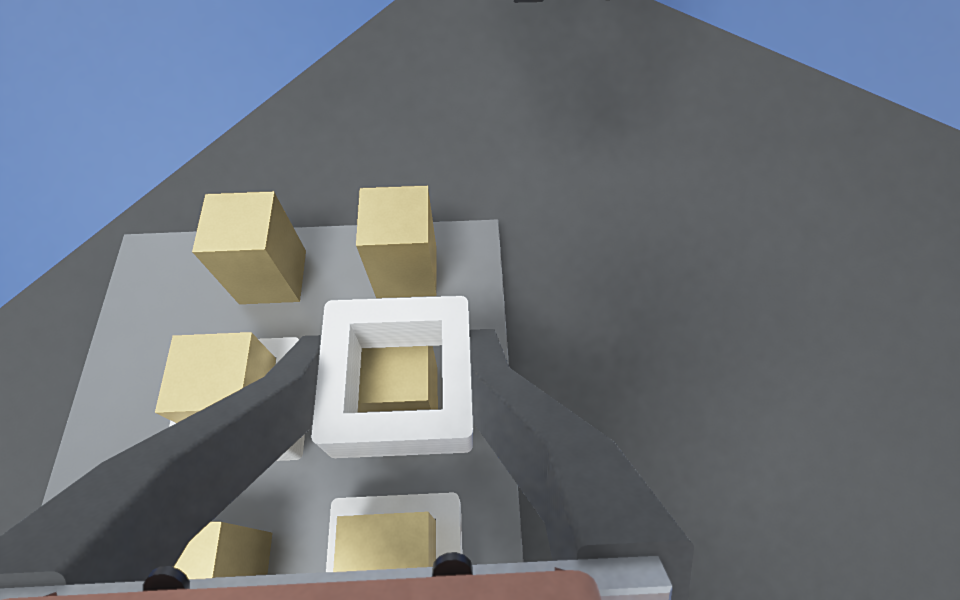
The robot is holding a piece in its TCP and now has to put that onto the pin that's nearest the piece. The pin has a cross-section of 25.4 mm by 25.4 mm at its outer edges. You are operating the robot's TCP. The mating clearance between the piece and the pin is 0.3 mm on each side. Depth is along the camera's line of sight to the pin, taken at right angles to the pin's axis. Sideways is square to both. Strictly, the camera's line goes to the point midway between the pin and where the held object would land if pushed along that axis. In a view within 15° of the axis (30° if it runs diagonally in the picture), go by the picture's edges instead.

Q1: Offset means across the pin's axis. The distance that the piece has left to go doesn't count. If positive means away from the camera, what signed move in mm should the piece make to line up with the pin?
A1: +10.7 mm

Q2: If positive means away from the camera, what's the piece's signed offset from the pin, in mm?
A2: -10.7 mm

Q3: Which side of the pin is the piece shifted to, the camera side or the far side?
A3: The camera side, 10.7 mm.

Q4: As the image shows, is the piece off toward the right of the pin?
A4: Yes

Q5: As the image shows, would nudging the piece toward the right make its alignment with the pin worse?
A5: Yes
